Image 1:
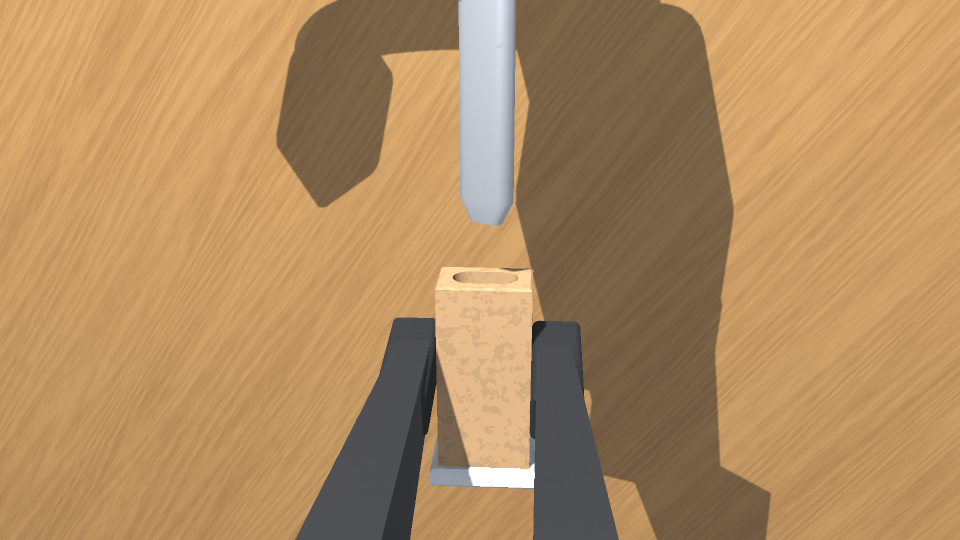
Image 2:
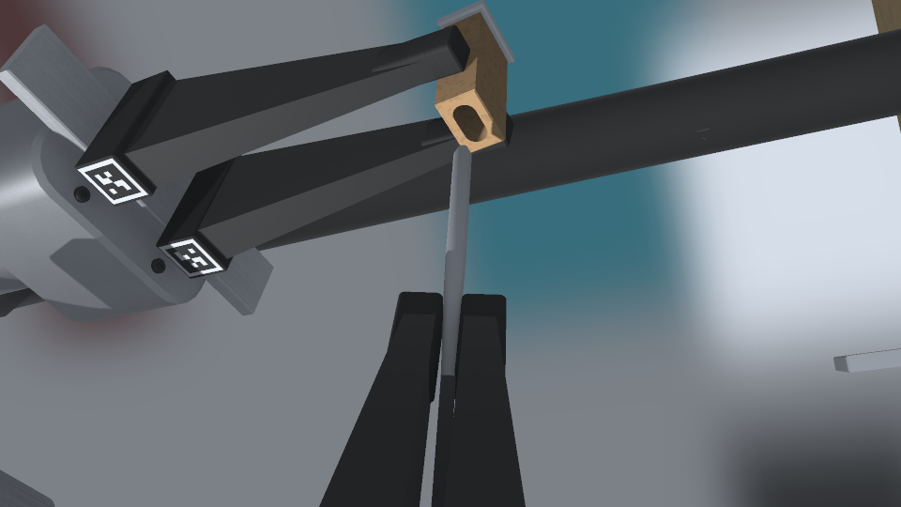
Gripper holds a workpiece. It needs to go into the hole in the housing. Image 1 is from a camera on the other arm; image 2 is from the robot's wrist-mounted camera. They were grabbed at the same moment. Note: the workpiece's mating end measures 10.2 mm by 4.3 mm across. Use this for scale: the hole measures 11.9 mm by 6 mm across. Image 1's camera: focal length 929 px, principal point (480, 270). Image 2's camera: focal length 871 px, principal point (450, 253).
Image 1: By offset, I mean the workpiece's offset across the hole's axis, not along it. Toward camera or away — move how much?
2 mm away from the camera.
